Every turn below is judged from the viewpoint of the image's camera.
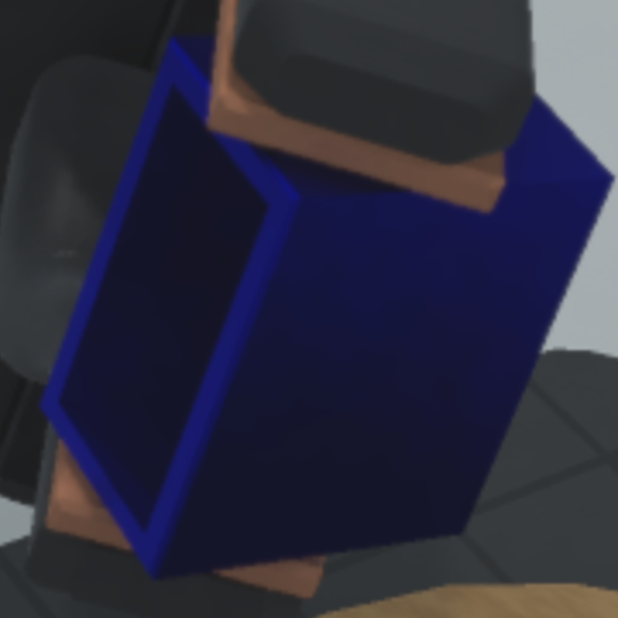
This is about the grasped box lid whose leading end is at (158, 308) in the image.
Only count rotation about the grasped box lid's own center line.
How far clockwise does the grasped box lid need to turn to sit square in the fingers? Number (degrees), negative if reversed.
4
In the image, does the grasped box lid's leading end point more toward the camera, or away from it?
toward
